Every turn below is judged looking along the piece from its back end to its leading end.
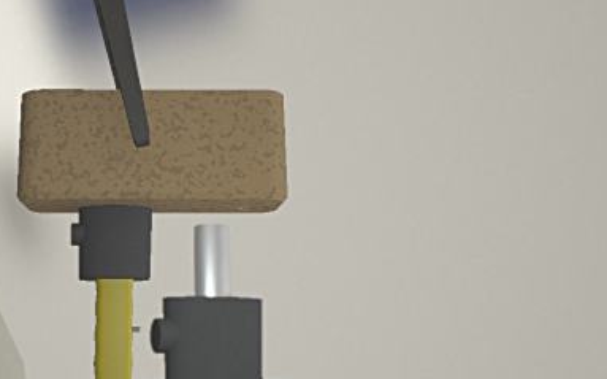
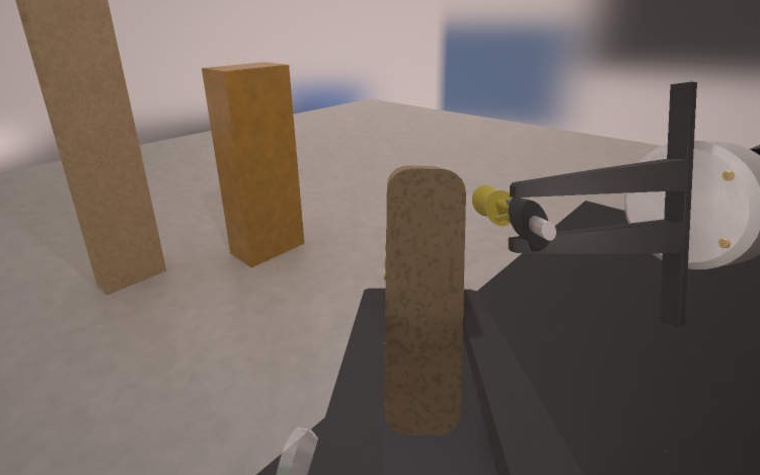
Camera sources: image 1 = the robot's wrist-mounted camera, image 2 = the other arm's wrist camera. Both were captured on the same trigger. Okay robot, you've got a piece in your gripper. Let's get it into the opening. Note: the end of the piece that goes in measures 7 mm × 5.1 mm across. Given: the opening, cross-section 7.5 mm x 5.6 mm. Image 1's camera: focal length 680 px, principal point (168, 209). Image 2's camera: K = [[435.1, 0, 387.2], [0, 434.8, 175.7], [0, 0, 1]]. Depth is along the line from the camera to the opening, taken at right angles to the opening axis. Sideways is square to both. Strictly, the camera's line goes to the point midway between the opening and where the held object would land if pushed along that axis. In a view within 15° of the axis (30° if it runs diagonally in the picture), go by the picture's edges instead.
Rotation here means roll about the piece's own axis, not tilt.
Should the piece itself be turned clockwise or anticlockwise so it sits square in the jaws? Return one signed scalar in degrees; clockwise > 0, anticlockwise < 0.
-19.2
